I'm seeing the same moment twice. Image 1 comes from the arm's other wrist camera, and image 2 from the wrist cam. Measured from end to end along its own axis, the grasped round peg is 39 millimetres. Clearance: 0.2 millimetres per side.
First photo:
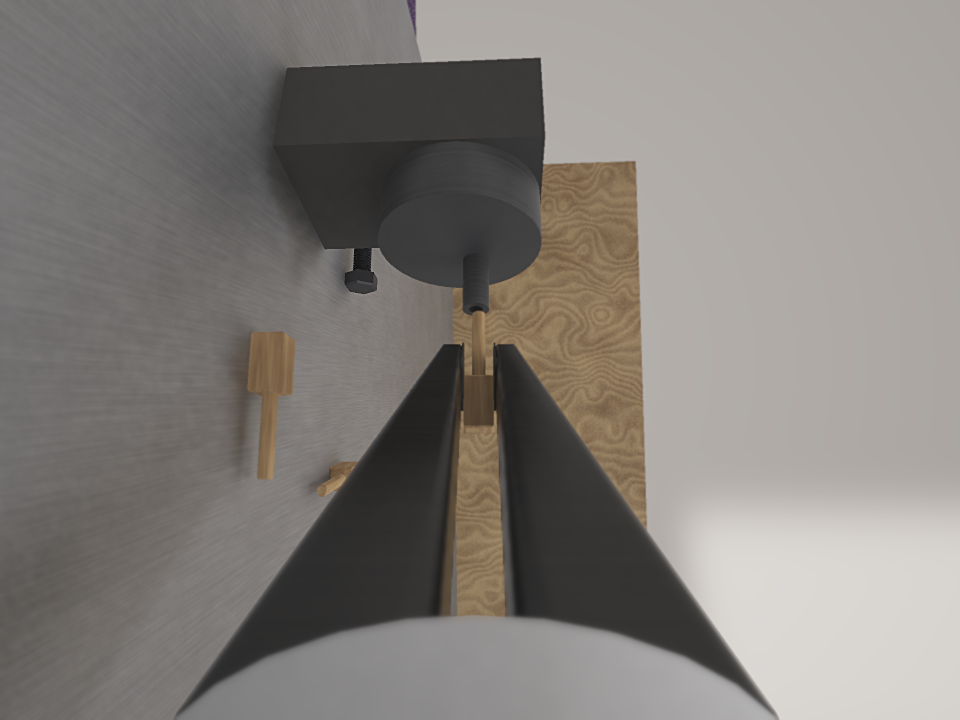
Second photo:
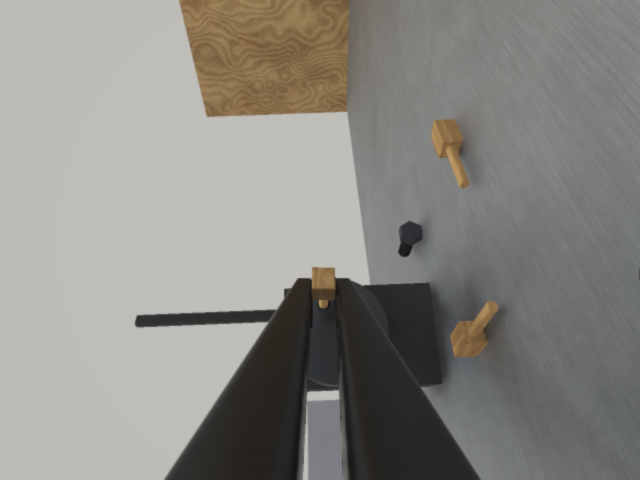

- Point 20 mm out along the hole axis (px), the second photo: (325, 294)
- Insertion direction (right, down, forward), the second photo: [0.01, 0.35, 0.94]
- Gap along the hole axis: 0.0013 m
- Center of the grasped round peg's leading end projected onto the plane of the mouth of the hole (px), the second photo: (323, 304)
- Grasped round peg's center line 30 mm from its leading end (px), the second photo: (323, 284)
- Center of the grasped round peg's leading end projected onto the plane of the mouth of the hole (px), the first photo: (478, 309)
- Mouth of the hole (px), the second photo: (325, 304)
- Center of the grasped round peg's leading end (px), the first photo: (478, 312)
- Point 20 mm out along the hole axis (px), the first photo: (475, 366)
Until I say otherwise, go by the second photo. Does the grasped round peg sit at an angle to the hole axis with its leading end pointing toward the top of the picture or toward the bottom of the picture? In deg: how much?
Down, 2°
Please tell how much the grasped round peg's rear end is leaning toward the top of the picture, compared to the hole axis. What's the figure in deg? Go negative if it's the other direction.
2
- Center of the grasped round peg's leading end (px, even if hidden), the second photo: (323, 304)
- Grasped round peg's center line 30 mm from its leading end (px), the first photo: (478, 401)
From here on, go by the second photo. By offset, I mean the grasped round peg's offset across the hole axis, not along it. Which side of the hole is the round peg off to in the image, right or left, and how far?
Left, 0.9 mm
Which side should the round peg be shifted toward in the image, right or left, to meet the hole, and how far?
Right, 0.9 mm
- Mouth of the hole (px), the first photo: (475, 309)
